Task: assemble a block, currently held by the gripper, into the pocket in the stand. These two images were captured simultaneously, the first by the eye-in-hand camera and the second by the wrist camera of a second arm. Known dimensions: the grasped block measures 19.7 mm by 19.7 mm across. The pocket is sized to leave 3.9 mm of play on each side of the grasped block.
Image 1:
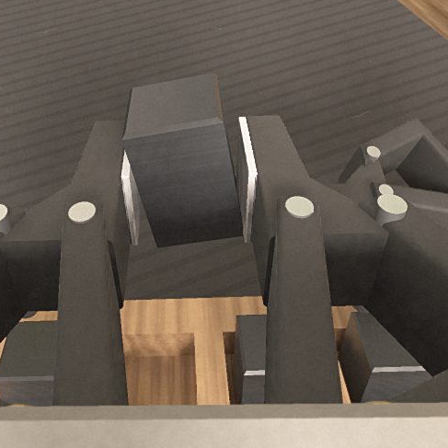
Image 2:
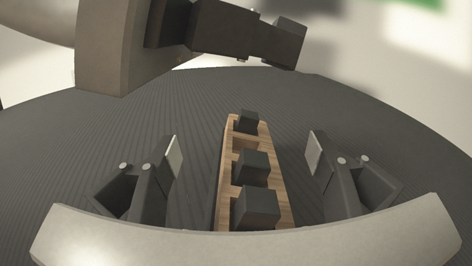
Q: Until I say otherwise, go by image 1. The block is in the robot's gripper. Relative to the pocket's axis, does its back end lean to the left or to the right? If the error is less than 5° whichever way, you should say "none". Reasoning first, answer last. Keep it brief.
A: Leading end at (199, 213)
30 mm back along its center line: (173, 109)
If it were straight, that would be at (197, 109)
The difference has a component of 23.9 px to the left
At about 4.86 px/mm, that's 23.9 / 4.86 = 4.9 mm
Its back end leans asin(4.9 / 30) = 9° that way, so its leading end points to the right
So: Left
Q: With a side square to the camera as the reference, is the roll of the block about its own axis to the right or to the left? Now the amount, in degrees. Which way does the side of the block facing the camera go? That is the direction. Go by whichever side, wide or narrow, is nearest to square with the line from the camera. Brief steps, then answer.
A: Across its leading end, its midline runs from (163, 218) to (236, 208)
Square to the camera, that would run from (163, 222) to (235, 204)
So it's rolled about 8° to the left
So: Left, 8°
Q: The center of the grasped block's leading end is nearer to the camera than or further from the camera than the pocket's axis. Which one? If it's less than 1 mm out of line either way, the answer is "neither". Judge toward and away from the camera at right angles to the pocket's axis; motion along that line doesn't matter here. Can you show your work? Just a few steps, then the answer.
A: Image 1: leading end at (199, 213), pocket at (154, 372)
Image 2: leading end at (276, 66), pocket at (247, 146)
Let g be the gap along the axis, d the offset away from image 1's camera, and s the offset to the right in image 1
s ≈ 15.6 mm
In image 1 it looks 31.7 mm out along the axis: 0.46 g + 0.88 d - 0.08 s = 31.7
In image 2 it looks 56.7 mm out along the axis: 0.85 g + 0.14 d - 0.5 s = 56.7
Solving: g = 76.3 mm, d = -2.4 mm
So: Nearer
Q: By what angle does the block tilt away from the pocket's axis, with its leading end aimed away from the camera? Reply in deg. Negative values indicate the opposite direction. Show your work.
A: If it were straight, the block would be seen about 44° from end-on
It's seen about 47° from end-on
Its back end leans 47 - 44 = 3° further from the camera, so its leading end points nearer to the camera
So: -3
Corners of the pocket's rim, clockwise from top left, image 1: (117, 334), (194, 332), (198, 415), (109, 417)
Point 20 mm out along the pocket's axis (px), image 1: (150, 338)
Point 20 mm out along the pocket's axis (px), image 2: (253, 127)
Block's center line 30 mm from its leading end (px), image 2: (288, 26)
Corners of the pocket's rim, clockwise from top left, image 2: (232, 136), (259, 142), (263, 159), (231, 152)
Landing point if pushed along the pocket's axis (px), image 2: (246, 157)
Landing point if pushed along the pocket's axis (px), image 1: (202, 375)
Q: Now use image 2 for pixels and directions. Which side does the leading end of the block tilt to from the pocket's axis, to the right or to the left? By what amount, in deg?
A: 0°
